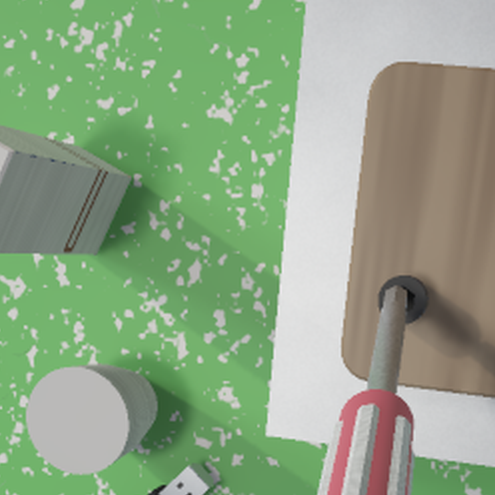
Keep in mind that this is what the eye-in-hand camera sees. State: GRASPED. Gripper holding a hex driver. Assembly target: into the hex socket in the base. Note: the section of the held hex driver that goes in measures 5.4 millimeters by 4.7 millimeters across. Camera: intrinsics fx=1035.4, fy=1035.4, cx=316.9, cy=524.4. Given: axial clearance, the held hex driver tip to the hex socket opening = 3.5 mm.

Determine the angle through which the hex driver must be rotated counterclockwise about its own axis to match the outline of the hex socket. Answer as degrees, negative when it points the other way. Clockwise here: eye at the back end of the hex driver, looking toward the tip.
-4
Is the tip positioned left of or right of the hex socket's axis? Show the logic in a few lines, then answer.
Tip at [396, 296], hex socket at [401, 300]
Gap along the axis ≈ 3.5 mm
Pushed straight in, it lands at [398, 296]
Its miss has a component of 3.7 px left
Scale that way ≈ 4.57 px/mm
Offset = 3.7 / 4.57 = 0.8 mm
Final answer: Left
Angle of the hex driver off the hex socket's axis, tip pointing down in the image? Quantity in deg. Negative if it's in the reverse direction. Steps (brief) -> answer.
Tip at [396, 296]
50 mm back along its center line: [380, 398]
If it were straight, that would be at [365, 305]
The difference has a component of 93.8 px down in the image
At about 5.88 px/mm, that's 93.8 / 5.88 = 16.0 mm
Its back end leans asin(16.0 / 50) = 19° that way, so its tip points up in the image
Final answer: -19
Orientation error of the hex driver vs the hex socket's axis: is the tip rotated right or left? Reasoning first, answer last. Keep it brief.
Tip at [396, 296]
50 mm back along its center line: [380, 398]
If it were straight, that would be at [365, 305]
The difference has a component of 14.1 px right
At about 5.78 px/mm, that's 14.1 / 5.78 = 2.4 mm
Its back end leans asin(2.4 / 50) = 3° that way, so its tip points left
Final answer: Left
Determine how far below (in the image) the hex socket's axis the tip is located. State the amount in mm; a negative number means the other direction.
-0.9
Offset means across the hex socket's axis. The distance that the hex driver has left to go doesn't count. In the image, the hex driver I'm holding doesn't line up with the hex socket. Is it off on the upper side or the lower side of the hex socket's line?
upper
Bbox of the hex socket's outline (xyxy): [388, 286, 414, 314]
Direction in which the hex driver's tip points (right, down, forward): [0.12, -0.54, 0.83]
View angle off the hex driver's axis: 21 degrees
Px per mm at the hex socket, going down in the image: 4.7
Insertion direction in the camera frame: [0.18, -0.24, 0.95]
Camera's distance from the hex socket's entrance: 23.2 cm
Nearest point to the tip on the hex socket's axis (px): [400, 301]
